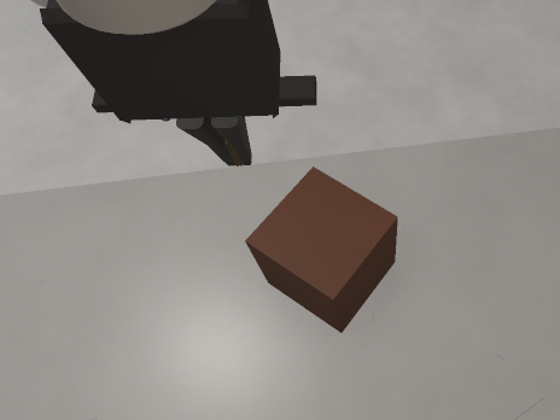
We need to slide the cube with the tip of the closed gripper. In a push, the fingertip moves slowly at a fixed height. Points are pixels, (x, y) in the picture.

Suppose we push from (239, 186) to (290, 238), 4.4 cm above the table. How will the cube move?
It slides, and turns counterclockwise by about 15° (seen from above).
